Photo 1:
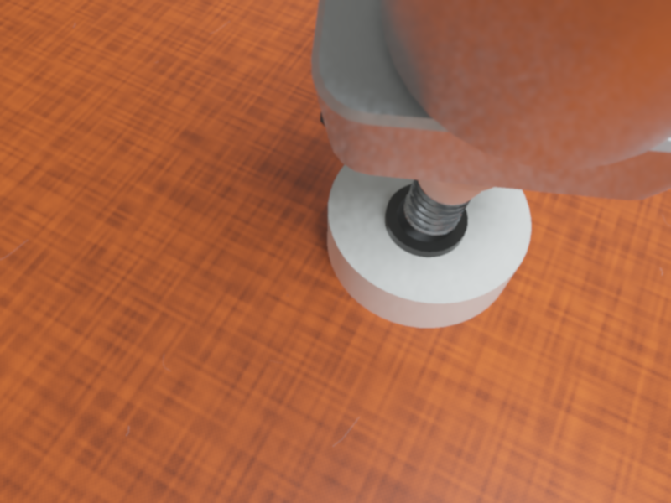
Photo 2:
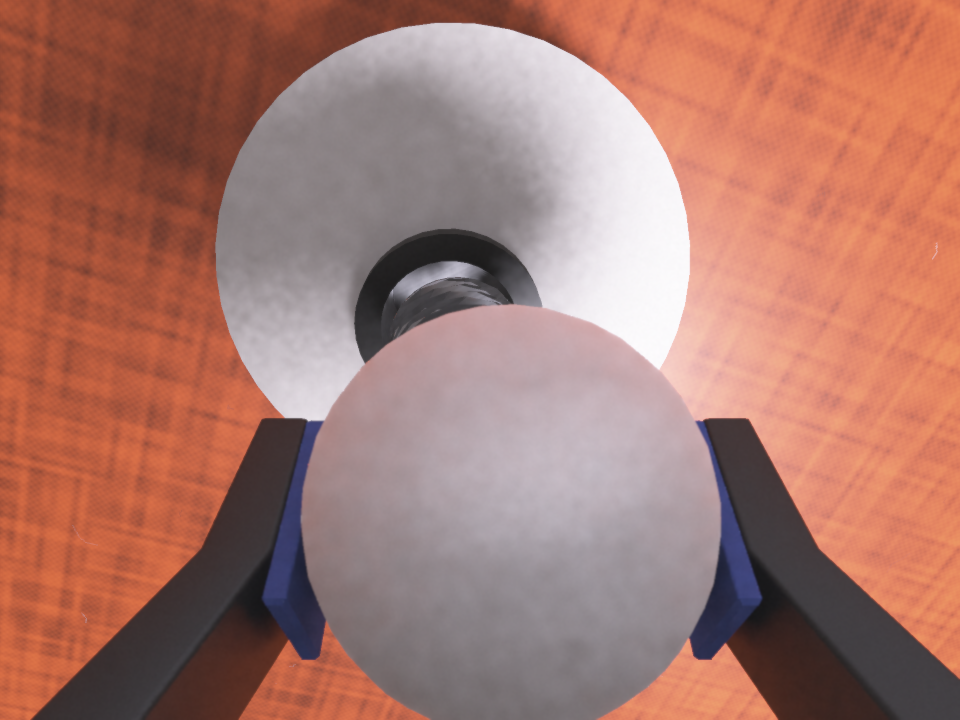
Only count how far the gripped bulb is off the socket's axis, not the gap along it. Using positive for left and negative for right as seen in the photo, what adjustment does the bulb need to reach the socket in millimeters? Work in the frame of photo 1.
+1.0 mm
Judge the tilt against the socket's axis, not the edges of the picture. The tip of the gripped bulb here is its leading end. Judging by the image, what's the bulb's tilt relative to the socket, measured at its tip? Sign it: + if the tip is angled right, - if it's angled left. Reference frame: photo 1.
-6°
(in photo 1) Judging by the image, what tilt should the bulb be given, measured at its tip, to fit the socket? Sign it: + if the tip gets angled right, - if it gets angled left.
6°
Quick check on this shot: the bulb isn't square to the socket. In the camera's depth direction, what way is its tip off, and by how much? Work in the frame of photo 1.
Toward the camera, 2°
